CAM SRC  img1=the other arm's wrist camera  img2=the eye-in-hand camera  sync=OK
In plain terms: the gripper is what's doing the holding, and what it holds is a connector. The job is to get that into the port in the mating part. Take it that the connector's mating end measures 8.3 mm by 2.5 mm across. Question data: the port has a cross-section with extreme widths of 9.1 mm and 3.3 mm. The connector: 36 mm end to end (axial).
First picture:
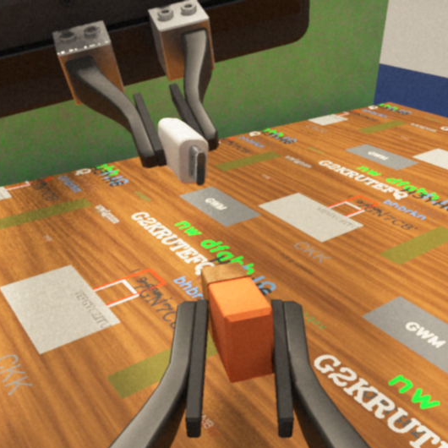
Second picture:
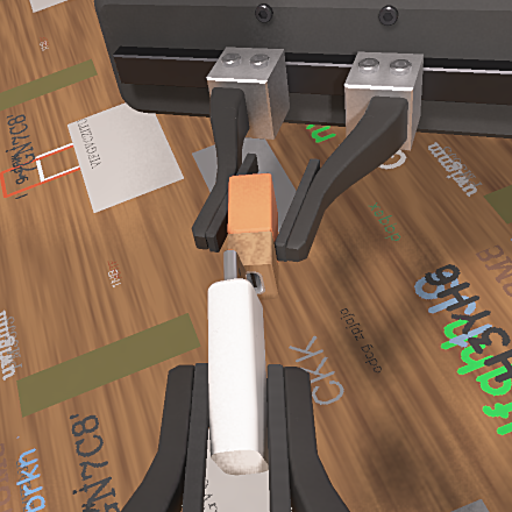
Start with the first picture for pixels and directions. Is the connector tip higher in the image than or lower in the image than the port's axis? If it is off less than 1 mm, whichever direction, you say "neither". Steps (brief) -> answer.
Tip at [200, 169], port at [222, 294]
Gap along the axis ≈ 11.1 mm
Pushed straight in, it lands at [210, 179]
Its miss has a component of 115.2 px toward the top of the picture
Scale that way ≈ 4.21 px/mm
Offset = 115.2 / 4.21 = 27.4 mm
Answer: higher

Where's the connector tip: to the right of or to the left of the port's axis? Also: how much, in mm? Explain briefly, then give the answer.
Tip at [200, 169], port at [222, 294]
Gap along the axis ≈ 11.1 mm
Pushed straight in, it lands at [210, 179]
Its miss has a component of 10.0 px left
Scale that way ≈ 4.4 px/mm
Offset = 10.0 / 4.4 = 2.3 mm
Answer: 2.3 mm left

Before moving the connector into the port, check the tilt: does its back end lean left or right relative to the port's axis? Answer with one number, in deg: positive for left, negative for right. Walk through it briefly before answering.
Tip at [200, 169]
30 mm back along its center line: [174, 141]
If it were straight, that would be at [180, 146]
The difference has a component of 6.0 px left
At about 3.51 px/mm, that's 6.0 / 3.51 = 1.7 mm
Its back end leans asin(1.7 / 30) = 3° that way, so its tip points right
Answer: 3

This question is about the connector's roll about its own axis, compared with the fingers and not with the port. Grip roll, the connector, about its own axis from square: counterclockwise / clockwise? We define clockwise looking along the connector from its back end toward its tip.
counterclockwise

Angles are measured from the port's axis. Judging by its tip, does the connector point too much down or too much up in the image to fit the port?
down

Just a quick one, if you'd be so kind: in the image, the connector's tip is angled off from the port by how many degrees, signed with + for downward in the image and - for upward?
+3°

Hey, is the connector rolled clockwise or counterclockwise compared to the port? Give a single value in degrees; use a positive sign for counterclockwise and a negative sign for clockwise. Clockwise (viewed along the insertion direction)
7
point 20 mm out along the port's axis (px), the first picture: [205, 262]
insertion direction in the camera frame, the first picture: [0.26, 0.35, -0.90]
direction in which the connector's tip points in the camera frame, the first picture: [0.32, 0.39, -0.86]
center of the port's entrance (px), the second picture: [253, 283]
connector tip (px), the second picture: [234, 262]
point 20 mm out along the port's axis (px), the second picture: [253, 370]
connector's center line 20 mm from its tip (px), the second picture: [237, 366]
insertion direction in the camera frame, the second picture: [0.02, -0.88, 0.47]
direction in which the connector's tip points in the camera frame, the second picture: [-0.03, -0.85, 0.52]
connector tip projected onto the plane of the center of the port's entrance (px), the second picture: [235, 209]
